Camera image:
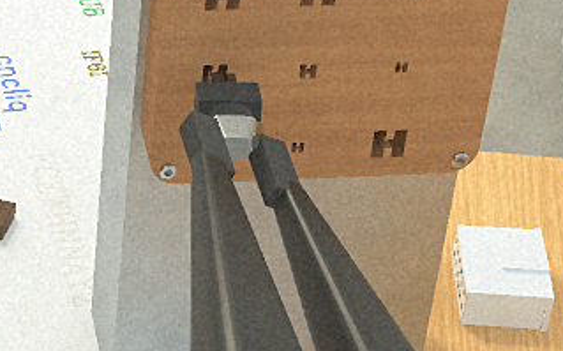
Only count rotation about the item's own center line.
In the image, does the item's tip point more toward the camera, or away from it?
Away
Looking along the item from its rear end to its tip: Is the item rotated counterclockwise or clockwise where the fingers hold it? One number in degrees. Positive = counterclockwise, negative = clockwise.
+25
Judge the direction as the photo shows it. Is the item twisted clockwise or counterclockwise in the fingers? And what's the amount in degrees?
25 degrees counterclockwise
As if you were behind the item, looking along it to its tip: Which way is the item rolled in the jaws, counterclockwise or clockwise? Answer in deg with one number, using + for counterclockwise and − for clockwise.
+25
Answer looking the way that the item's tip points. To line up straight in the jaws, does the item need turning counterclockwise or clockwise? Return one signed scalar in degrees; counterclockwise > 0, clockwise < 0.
-25
